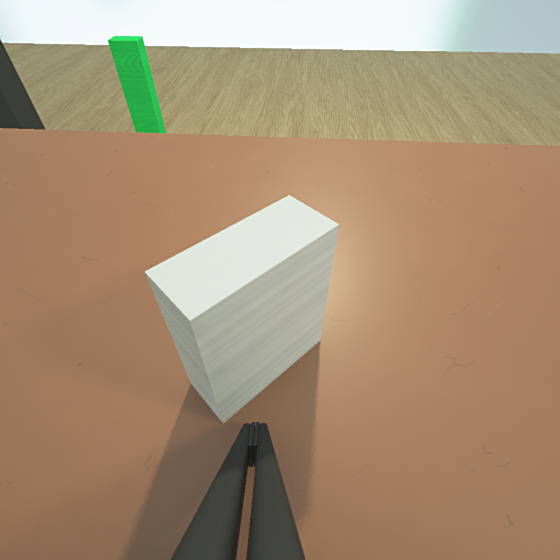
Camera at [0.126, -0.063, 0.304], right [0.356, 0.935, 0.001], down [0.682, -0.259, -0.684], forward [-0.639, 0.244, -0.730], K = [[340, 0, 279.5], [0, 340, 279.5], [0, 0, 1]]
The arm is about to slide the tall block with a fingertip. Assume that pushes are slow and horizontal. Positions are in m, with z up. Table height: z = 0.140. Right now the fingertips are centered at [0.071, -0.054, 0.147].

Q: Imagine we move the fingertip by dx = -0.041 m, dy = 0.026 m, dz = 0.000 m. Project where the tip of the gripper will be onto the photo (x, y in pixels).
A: [277, 340]

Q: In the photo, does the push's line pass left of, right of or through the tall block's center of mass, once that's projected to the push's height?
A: Right of it

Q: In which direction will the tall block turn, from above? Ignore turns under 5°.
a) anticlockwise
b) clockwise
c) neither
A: a

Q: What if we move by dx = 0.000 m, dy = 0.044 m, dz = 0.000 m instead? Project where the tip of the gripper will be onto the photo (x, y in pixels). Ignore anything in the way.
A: [342, 398]
